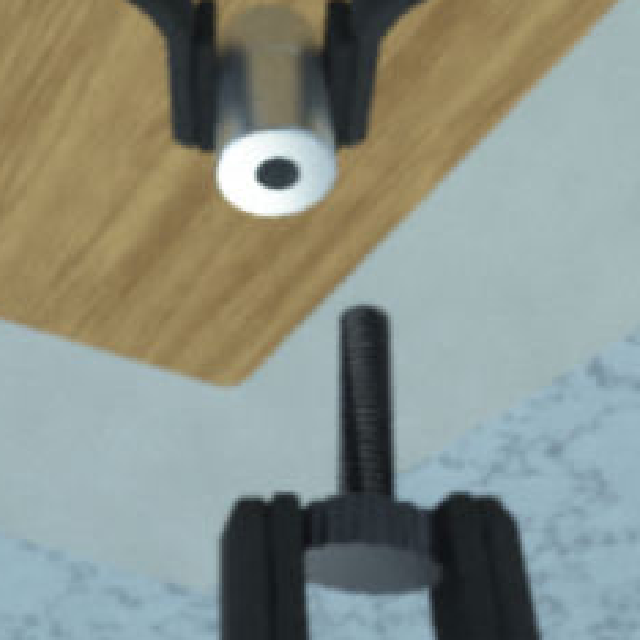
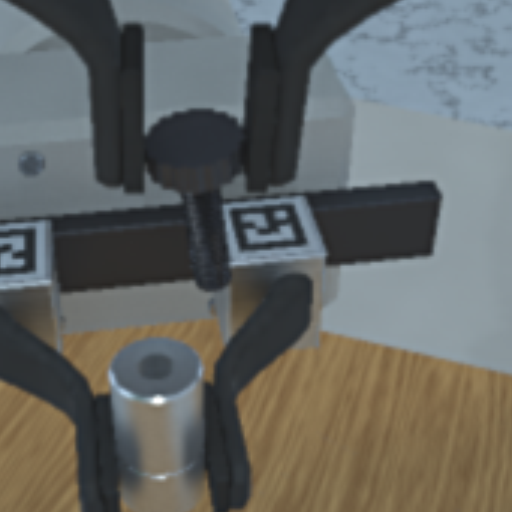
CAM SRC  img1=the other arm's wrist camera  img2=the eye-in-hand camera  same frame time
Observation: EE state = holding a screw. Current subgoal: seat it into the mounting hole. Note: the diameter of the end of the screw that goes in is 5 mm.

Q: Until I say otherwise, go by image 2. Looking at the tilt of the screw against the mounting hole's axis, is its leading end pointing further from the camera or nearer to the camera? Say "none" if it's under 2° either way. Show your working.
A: Leading end at [213, 279]
20 mm back along its center line: [196, 156]
If it were straight, that would be at [210, 145]
The difference has a component of 9.2 px nearer to the camera
At about 4.28 px/mm, that's 9.2 / 4.28 = 2.1 mm
Its tail end leans asin(2.1 / 20) = 6° that way, so its leading end points further from the camera
Answer: Further
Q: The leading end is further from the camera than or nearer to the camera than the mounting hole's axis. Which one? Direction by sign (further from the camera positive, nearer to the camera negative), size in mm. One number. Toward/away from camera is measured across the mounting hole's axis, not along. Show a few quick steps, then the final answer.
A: Image 2: leading end at [213, 279], mounting hole at [155, 366]
Image 1: leading end at [364, 318], mounting hole at [276, 174]
Let g be the gap along the axis, d the offset away from image 2's camera, and s the offset to the right in image 2
s ≈ 8.1 mm
In image 2 it looks 10.4 mm out along the axis: 0.74 g + 0.68 d - 0.03 s = 10.4
In image 1 it looks 14.3 mm out along the axis: 0.69 g - 0.71 d + 0.13 s = 14.3
Solving: g = 16.7 mm, d = -2.5 mm
Answer: -2.5
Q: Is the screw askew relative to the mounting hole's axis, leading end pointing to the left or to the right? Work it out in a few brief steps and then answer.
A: Leading end at [213, 279]
20 mm back along its center line: [196, 156]
If it were straight, that would be at [210, 145]
The difference has a component of 15.7 px to the left
At about 8.49 px/mm, that's 15.7 / 8.49 = 1.8 mm
Its tail end leans asin(1.8 / 20) = 5° that way, so its leading end points to the right
Answer: Right
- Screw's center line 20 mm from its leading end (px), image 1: [366, 533]
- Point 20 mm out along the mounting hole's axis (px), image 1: [286, 325]
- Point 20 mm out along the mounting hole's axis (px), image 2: [149, 250]
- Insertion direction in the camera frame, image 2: [0.03, 0.86, 0.50]
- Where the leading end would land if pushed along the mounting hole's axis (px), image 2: [214, 376]
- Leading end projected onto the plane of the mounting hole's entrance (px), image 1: [346, 195]
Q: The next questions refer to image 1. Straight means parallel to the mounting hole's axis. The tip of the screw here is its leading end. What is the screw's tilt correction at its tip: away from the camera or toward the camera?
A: The tip needs 5° away from the camera.
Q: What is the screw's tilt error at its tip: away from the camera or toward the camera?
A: The tip is off by 5° toward the camera.
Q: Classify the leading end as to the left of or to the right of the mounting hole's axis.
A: Right
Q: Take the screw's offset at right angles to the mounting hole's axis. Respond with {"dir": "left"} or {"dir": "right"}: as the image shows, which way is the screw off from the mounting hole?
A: {"dir": "right"}
